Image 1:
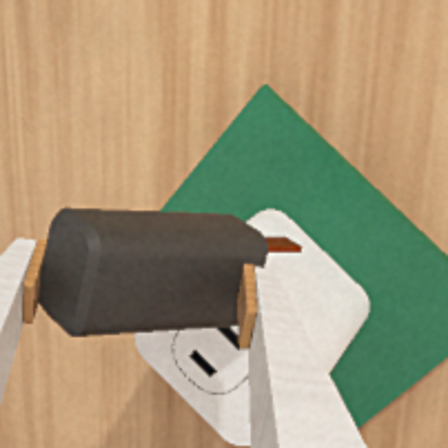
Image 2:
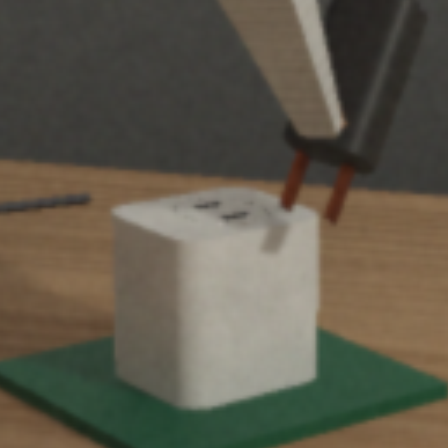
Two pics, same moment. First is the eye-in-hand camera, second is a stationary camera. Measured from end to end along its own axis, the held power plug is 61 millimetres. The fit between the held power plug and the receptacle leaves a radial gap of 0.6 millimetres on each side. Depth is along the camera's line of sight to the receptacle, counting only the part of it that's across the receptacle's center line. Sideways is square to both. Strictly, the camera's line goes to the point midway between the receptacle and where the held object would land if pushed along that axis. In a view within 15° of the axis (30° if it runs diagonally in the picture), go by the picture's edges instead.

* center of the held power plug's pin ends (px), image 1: [286, 269]
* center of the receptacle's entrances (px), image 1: [216, 349]
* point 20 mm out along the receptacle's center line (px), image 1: [184, 383]
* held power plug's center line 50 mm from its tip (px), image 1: [109, 271]
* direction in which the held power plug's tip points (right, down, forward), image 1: [0.79, -0.01, 0.61]
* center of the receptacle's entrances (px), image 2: [221, 210]
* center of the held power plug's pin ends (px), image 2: [307, 215]
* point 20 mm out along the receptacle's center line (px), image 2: [220, 137]
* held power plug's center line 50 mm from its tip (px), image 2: [371, 33]
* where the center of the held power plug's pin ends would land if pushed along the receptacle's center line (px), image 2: [306, 240]
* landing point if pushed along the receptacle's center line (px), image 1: [295, 260]

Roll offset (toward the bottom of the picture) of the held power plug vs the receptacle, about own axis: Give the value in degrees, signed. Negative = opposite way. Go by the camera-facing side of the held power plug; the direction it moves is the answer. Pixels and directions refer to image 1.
-29

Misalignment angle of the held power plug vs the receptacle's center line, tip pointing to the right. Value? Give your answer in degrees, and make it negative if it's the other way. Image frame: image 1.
30

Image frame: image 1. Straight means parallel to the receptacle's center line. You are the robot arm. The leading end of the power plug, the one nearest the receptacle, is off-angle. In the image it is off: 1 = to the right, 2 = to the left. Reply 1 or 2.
1

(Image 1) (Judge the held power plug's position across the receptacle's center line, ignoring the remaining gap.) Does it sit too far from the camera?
No.

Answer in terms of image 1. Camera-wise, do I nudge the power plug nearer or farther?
farther
